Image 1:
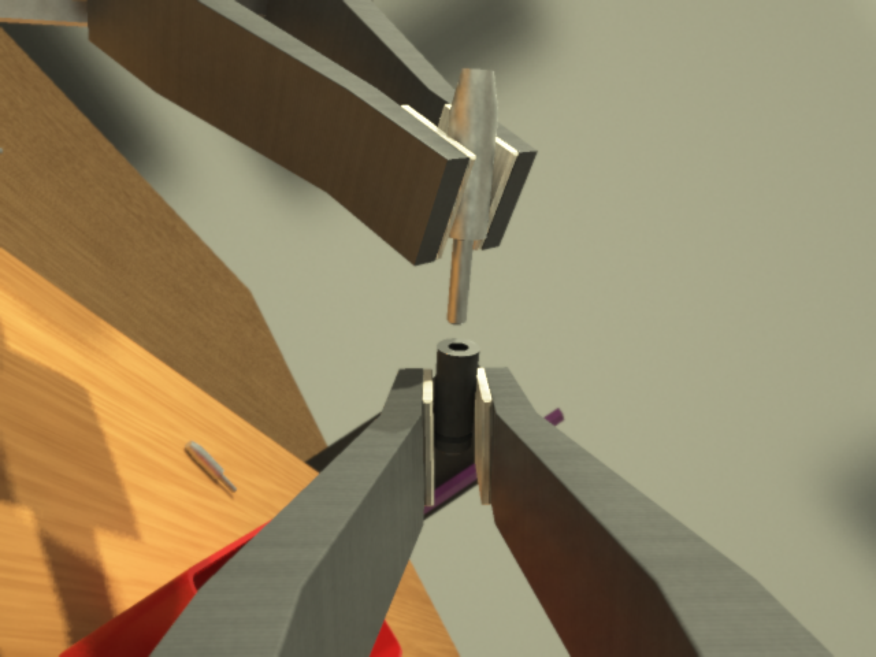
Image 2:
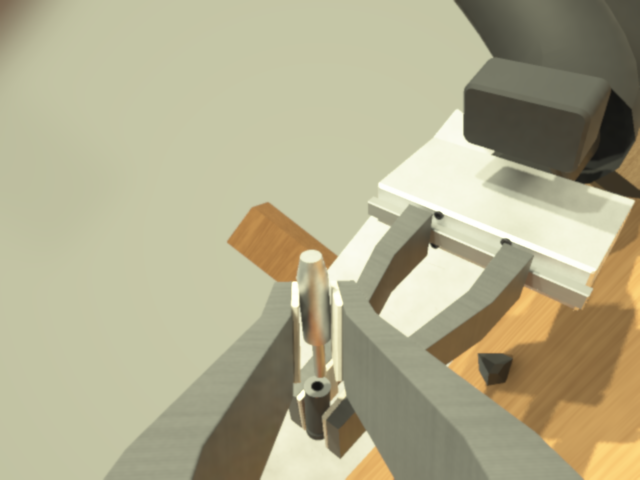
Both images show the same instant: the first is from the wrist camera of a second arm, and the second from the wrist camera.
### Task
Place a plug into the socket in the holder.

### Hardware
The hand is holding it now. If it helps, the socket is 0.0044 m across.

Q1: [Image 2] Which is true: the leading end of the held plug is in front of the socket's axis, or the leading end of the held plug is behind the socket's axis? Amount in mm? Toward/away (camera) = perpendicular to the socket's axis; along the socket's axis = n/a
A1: 0.0 mm
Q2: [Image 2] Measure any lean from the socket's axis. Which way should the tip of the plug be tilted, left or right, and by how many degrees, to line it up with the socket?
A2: Left, 3 degrees
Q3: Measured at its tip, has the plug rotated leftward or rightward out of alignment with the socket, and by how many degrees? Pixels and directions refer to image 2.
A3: Rightward, 3°
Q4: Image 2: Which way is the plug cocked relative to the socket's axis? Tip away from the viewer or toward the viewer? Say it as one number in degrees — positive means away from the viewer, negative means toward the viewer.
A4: 2
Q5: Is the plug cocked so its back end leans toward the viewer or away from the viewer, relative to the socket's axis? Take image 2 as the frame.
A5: toward
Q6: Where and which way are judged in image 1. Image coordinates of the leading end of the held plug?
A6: x=456, y=322
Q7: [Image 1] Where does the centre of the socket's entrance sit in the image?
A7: x=458, y=347
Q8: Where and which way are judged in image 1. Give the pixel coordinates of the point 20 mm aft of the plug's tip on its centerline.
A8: x=464, y=224
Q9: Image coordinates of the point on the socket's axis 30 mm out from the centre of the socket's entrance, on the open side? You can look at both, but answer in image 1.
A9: x=469, y=202
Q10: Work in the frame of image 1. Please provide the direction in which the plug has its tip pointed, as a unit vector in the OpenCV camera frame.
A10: [-0.07, 0.94, 0.33]
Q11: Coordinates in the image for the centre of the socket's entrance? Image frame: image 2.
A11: x=317, y=386
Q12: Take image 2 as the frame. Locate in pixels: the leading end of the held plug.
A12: x=320, y=374
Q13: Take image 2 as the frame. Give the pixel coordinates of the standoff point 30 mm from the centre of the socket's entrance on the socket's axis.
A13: x=315, y=318
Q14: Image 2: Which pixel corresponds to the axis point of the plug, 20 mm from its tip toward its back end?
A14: x=316, y=330
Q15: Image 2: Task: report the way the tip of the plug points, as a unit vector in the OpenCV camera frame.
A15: [0.05, 0.83, 0.56]
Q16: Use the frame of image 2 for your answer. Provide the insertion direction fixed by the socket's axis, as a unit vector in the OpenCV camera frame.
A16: [0.01, 0.84, 0.54]
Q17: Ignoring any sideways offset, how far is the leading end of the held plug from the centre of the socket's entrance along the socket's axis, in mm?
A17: 5.6 mm
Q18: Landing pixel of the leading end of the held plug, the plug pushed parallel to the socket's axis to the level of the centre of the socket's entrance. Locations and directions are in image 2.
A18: x=320, y=386
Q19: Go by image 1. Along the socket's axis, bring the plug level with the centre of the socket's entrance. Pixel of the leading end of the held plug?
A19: x=454, y=348
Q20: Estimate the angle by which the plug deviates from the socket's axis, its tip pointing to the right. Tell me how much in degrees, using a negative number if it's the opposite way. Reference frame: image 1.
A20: -1
